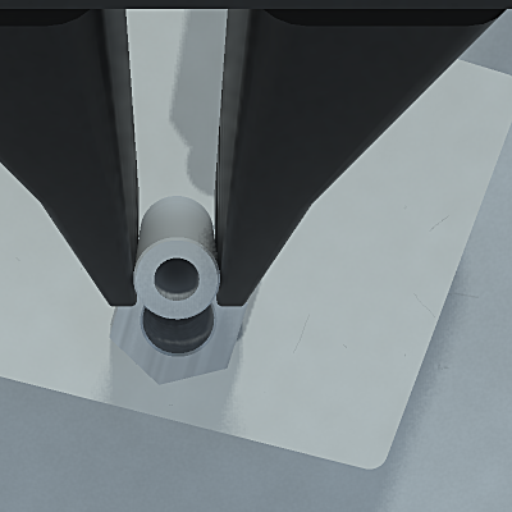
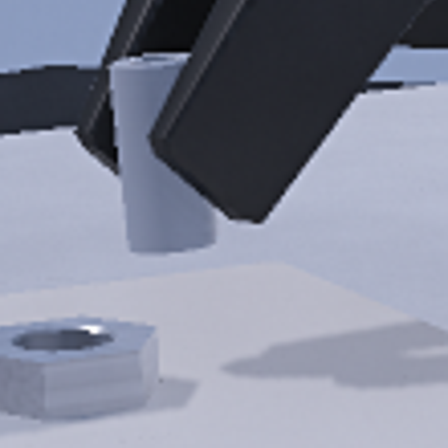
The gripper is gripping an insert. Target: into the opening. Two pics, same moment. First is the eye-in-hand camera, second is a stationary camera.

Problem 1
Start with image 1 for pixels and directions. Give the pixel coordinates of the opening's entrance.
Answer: [178, 320]

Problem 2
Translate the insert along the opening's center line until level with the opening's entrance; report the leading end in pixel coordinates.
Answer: [174, 219]

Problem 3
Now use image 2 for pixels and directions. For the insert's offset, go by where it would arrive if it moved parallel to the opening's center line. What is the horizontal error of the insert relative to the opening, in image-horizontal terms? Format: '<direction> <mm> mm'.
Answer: right 12 mm

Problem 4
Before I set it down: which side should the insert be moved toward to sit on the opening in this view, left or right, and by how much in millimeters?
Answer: Left, 12 millimeters

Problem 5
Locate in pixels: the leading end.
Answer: [173, 244]

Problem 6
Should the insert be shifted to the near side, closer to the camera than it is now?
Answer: Yes

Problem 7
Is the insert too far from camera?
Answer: Yes

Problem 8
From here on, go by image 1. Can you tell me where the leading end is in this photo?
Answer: [176, 231]

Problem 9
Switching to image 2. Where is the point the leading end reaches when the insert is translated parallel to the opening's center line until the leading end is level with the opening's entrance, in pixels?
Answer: [176, 313]

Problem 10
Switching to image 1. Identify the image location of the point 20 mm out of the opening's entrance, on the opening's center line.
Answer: [185, 374]

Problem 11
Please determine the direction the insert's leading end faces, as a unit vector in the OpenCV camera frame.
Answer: [0.00, -0.28, 0.96]

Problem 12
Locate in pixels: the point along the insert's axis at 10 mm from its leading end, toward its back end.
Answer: [176, 254]

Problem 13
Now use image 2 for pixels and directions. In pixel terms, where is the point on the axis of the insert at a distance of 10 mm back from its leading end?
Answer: [164, 149]

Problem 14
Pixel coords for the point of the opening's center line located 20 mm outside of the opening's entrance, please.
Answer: [53, 143]

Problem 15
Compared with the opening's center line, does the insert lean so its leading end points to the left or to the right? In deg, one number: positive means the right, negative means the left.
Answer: 3.5

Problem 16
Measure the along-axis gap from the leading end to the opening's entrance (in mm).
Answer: 7

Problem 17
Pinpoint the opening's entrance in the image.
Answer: [64, 338]

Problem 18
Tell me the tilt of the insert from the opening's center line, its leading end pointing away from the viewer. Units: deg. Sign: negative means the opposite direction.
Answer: -0.1

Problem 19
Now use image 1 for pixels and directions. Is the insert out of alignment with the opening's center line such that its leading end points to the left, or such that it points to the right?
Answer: right

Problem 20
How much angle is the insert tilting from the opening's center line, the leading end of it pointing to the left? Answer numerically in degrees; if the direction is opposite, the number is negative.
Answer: -2.5
